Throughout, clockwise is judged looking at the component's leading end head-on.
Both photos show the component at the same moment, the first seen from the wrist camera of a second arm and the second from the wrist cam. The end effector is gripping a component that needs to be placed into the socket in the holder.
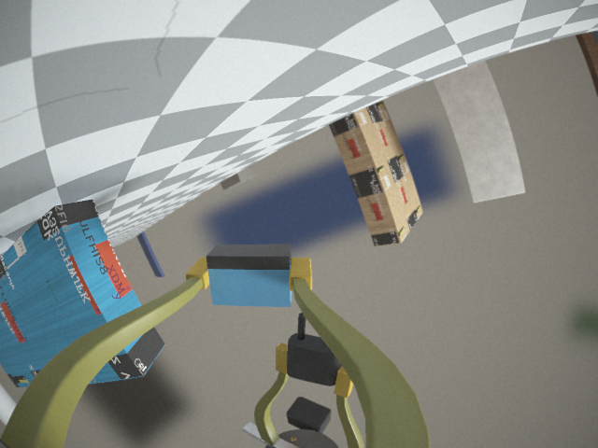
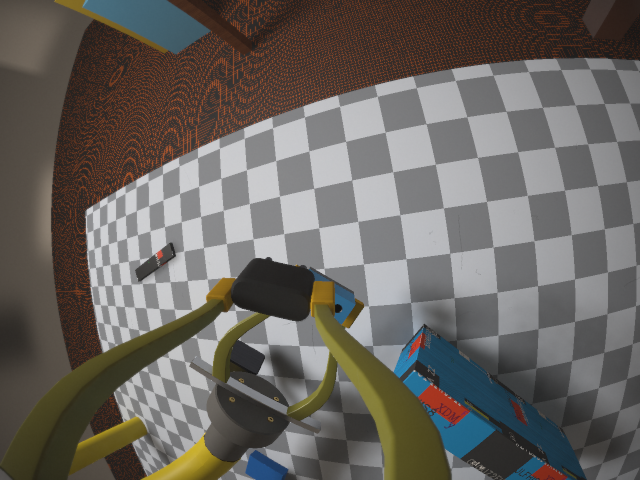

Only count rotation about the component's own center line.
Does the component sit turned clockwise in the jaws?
no
